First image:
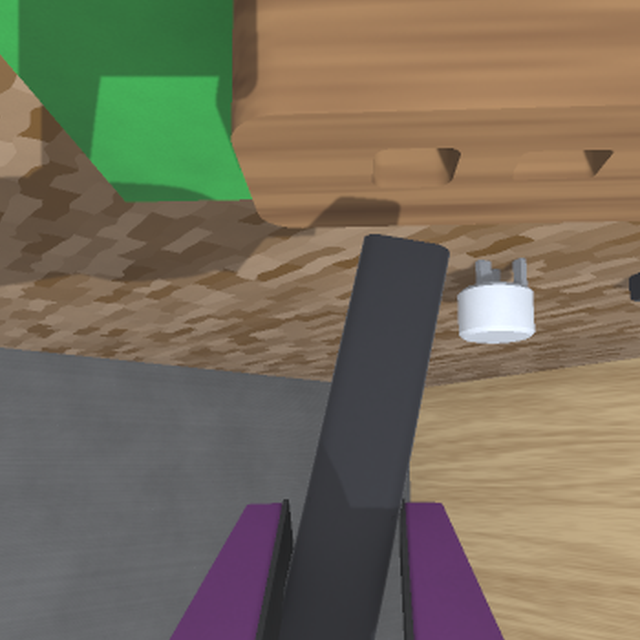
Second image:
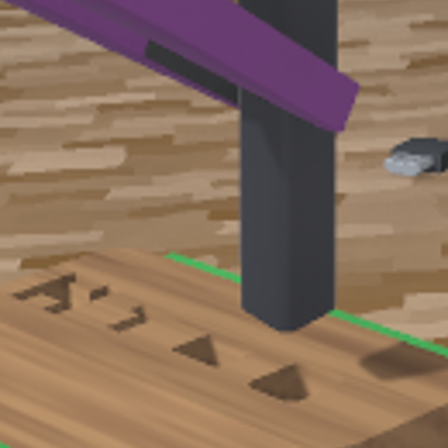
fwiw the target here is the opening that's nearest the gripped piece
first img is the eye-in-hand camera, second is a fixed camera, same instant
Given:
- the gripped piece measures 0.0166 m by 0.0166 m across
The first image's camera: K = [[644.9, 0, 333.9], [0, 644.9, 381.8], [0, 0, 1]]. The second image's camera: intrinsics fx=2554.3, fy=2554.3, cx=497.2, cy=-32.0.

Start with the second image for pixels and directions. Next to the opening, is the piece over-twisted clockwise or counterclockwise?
counterclockwise

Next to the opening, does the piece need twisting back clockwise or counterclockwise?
clockwise

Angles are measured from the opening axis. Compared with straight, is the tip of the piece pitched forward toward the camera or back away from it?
The tip is pitched back away from the camera.

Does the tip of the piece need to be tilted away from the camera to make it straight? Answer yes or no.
no

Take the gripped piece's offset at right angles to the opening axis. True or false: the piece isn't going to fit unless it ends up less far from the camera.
False

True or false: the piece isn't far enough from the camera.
True

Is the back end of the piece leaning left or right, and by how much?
Right, 3.8°

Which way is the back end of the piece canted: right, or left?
It's canted right.
